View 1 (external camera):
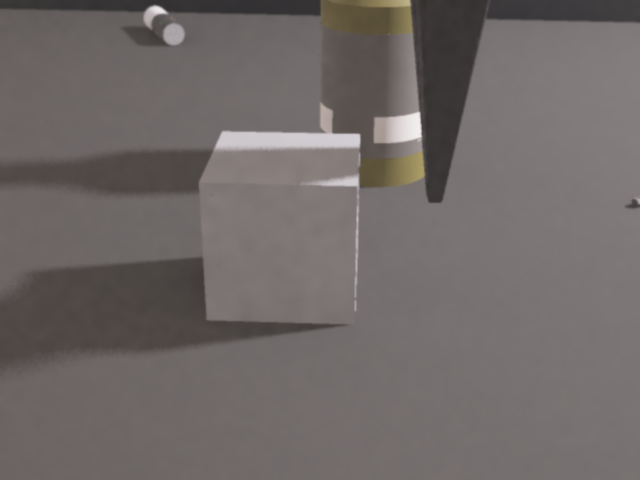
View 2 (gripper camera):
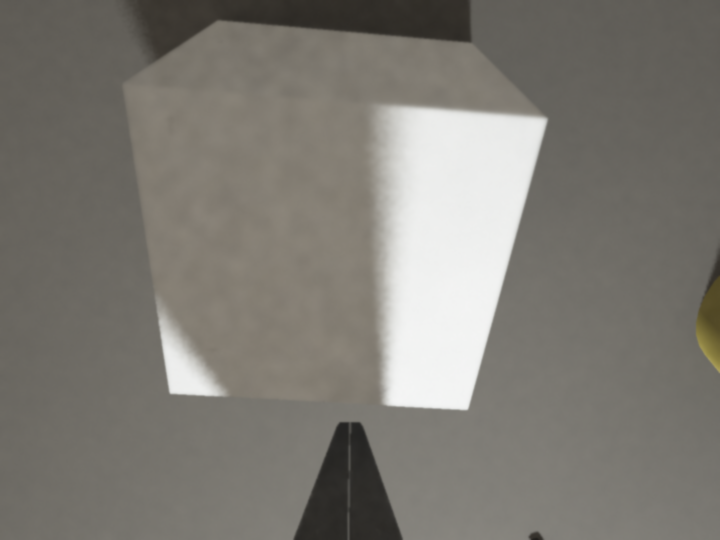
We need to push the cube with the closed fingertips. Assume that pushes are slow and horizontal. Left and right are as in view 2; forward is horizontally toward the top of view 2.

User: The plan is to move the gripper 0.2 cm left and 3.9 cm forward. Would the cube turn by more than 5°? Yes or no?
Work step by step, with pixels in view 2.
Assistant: The push goes from [349, 428] to [339, 296].
In view 2, it goes mostly up.
The center of mass is at [334, 202]. Projected to the push's height, it's at [332, 221].
The push's line passes through the center of mass.
Pushing up, through the center of mass, slides it with almost no turn.
Answer: No

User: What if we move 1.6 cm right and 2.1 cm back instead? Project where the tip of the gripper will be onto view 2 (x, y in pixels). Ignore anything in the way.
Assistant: [409, 483]
